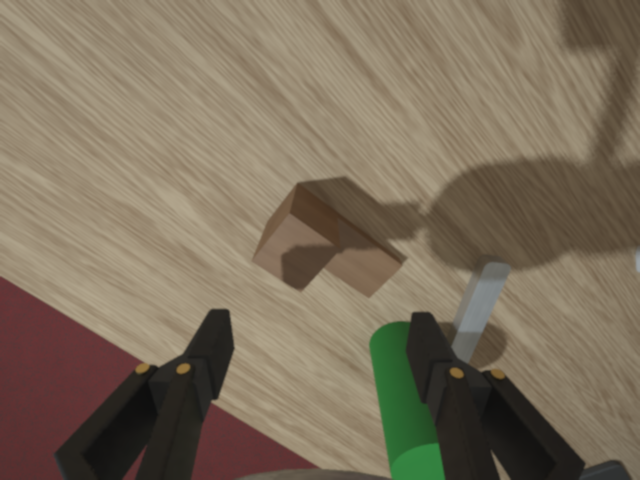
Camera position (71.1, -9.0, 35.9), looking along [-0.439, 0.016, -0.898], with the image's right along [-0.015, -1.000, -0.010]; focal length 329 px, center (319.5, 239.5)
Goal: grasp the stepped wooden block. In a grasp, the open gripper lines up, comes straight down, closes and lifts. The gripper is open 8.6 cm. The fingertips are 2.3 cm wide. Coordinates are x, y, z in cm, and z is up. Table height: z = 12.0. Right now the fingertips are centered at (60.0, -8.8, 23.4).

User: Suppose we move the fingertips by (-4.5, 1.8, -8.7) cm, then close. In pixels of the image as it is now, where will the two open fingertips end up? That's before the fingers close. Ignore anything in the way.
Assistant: (244, 298) and (353, 300)

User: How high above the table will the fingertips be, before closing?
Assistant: 2.7 cm

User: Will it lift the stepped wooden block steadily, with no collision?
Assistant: No.

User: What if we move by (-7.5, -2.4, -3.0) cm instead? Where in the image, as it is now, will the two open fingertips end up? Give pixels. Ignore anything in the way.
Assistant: (293, 384) and (421, 386)

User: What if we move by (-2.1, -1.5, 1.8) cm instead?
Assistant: (261, 389) and (444, 391)
